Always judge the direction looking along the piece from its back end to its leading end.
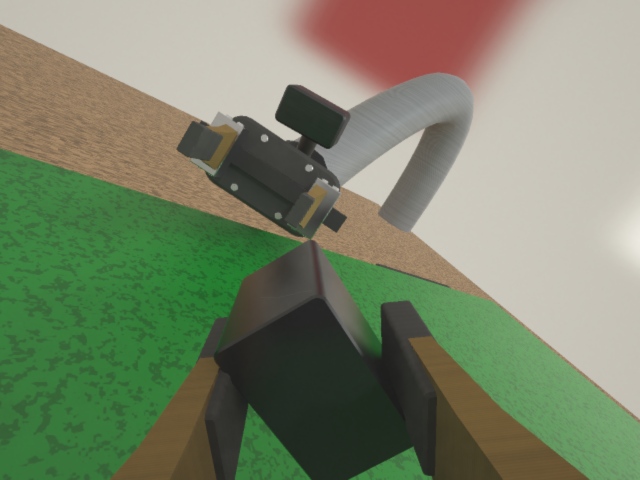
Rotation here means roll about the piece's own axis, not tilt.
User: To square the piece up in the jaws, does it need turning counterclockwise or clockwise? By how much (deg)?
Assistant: 27° clockwise
